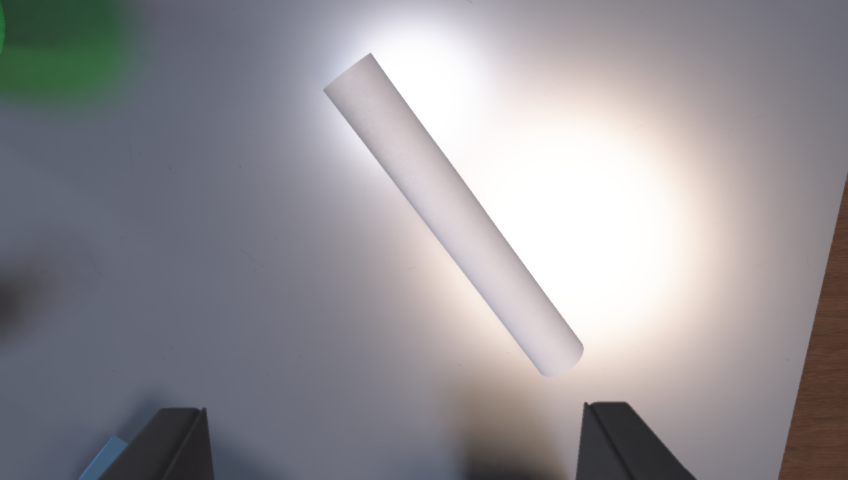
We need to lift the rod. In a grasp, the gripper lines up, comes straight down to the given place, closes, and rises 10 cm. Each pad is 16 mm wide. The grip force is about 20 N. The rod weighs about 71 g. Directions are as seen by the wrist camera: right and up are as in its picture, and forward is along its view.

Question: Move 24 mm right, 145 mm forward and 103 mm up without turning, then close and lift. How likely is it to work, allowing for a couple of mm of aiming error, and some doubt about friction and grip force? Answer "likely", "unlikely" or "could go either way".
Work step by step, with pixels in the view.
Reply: Open fingertips: (394, 79) and (542, 80)
Their height above the table: 5 mm
Way in: a finger hits the rod at (374, 99).
Answer: unlikely

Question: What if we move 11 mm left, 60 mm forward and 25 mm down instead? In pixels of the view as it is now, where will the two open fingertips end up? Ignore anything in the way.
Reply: (253, 458) and (481, 454)
